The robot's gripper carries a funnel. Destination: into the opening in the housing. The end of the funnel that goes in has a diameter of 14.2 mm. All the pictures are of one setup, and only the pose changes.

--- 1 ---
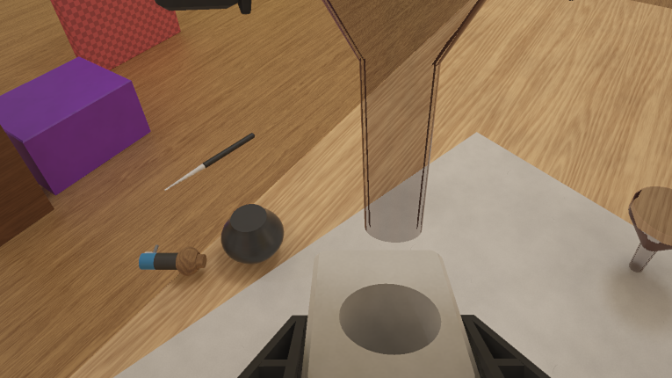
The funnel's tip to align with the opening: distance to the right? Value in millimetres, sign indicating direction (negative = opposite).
0.0
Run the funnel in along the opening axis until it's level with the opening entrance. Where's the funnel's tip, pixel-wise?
(389, 315)

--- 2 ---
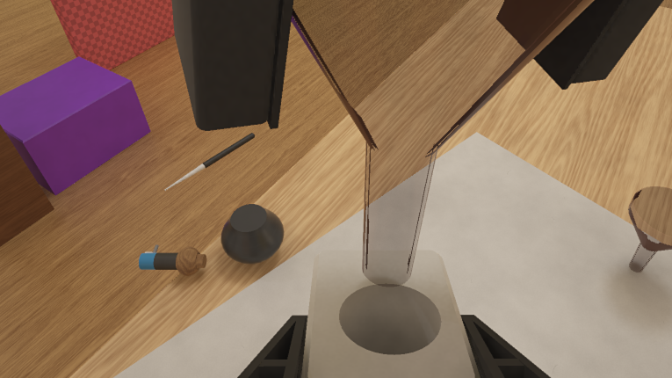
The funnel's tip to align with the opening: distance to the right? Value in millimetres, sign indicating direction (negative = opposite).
+1.1
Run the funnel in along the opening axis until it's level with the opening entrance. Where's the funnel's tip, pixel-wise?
(385, 288)

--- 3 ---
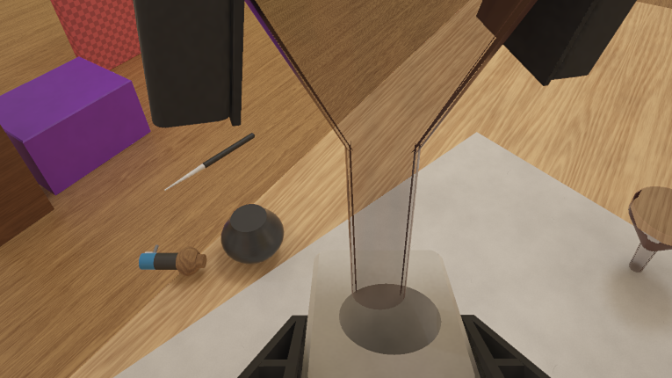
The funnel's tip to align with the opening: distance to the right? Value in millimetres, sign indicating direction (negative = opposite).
+2.6
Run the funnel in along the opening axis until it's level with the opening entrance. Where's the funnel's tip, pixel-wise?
(377, 314)

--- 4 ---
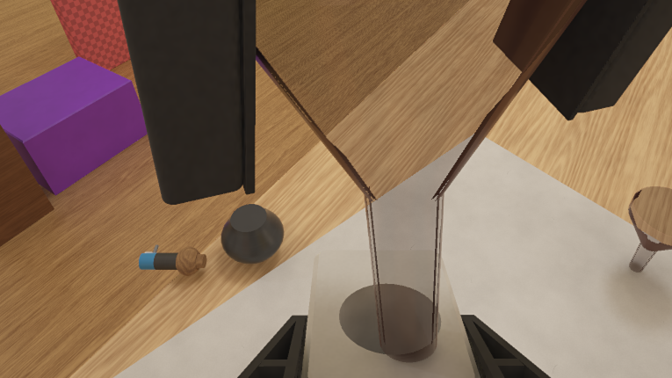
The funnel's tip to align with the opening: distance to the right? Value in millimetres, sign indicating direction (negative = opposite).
-4.0
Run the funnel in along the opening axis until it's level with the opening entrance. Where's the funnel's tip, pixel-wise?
(408, 342)

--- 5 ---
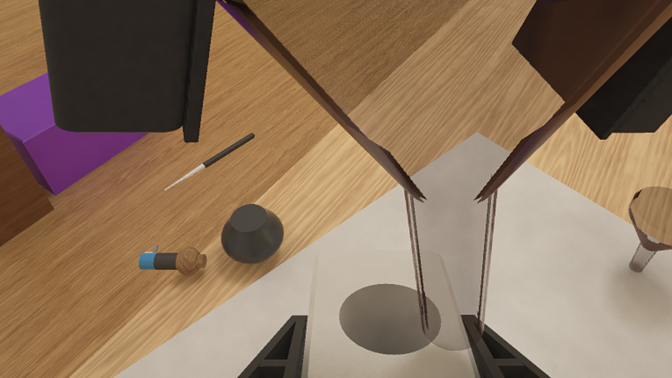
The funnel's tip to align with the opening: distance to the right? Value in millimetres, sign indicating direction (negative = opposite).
-12.4
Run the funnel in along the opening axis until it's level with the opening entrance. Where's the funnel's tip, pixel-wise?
(448, 357)

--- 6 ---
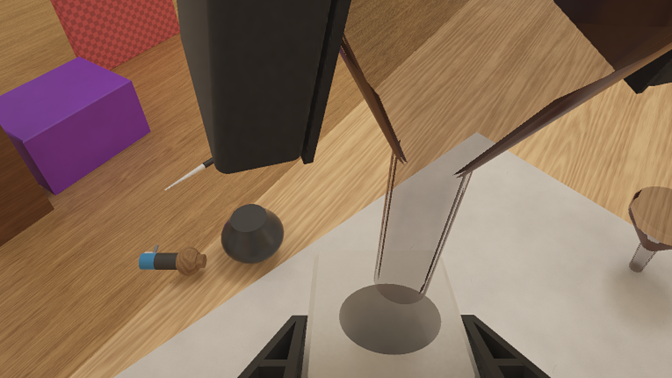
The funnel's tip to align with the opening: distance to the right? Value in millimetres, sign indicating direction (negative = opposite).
-2.0
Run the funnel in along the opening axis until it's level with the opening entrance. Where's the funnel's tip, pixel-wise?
(399, 316)

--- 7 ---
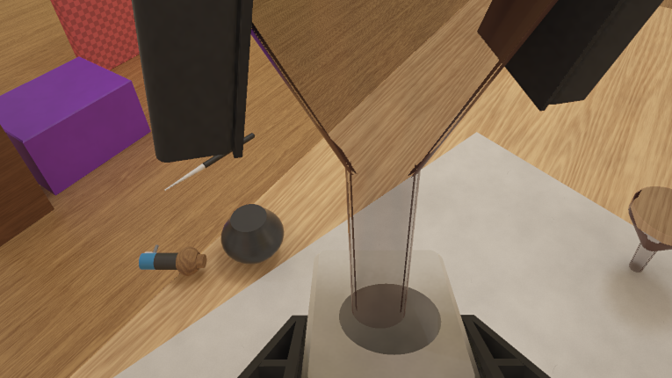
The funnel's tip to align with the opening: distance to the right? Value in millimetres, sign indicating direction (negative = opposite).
+2.4
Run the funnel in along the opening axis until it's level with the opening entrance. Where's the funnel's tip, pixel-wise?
(378, 317)

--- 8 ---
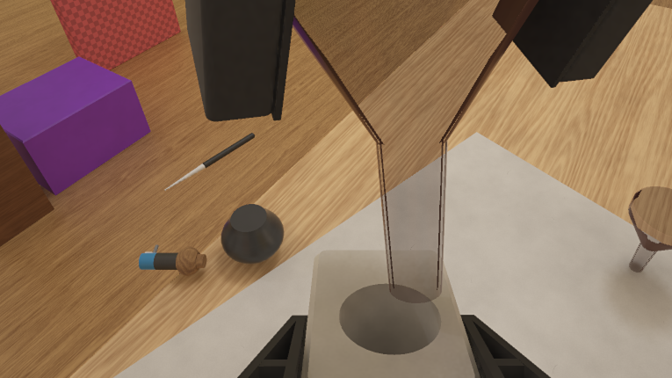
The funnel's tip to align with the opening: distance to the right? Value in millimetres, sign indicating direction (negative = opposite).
-5.2
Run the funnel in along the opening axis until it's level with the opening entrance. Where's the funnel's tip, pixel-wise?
(414, 307)
